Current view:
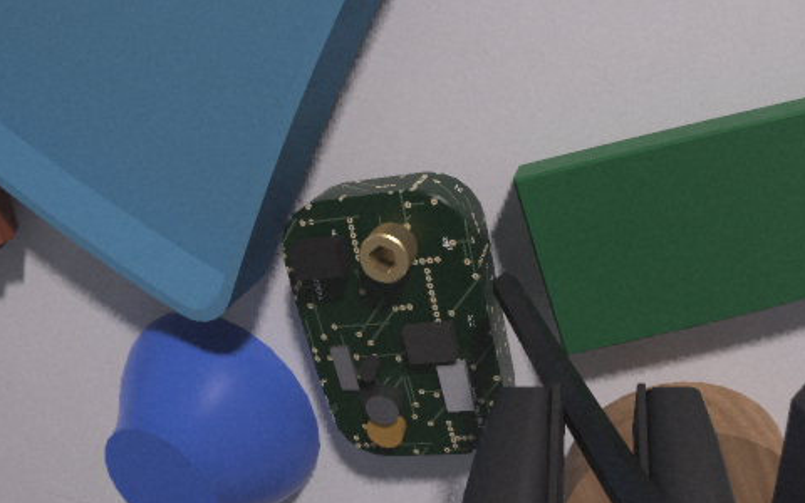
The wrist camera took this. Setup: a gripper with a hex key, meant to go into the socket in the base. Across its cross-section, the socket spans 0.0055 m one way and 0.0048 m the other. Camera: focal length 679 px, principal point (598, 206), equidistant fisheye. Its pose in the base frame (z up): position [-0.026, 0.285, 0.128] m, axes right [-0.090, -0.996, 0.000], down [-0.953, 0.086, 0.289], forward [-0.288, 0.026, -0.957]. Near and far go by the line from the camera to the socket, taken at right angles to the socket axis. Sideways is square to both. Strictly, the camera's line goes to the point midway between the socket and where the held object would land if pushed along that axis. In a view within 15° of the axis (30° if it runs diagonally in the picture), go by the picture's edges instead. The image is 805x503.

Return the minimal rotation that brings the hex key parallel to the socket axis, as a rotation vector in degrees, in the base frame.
[-21, 4, 0]
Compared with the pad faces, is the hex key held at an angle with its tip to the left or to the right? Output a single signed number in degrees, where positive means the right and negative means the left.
-21
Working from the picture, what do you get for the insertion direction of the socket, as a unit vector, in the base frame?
[0.00, 0.00, -1.00]
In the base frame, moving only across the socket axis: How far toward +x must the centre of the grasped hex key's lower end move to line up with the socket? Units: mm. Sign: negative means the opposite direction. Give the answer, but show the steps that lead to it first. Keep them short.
Move to the right ≈ -20.4 mm, along [-0.60, -0.80, 0.00]
Move away from the viewer ≈ 8.5 mm, along [-0.80, 0.60, 0.00]
x: -20.4 × -0.6 + 8.5 × -0.8 = 5.4 mm
Final answer: 5.4
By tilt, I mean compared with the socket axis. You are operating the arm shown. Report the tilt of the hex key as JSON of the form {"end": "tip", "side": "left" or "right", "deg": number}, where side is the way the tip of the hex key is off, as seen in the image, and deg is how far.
{"end": "tip", "side": "left", "deg": 19}
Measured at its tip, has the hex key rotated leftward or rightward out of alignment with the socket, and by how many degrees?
Leftward, 19°
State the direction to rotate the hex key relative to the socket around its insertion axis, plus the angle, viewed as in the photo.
counterclockwise, 7°
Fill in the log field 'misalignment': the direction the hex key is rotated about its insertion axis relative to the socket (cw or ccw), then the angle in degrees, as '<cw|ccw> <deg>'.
cw 7
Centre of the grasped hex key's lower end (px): (504, 284)
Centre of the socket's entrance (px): (382, 259)
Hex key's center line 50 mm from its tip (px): (616, 468)
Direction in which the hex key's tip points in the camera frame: [-0.36, -0.30, 0.89]
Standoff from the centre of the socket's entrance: 2.0 mm
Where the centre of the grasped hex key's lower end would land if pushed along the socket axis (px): (505, 279)
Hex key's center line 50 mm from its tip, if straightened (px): (445, 472)
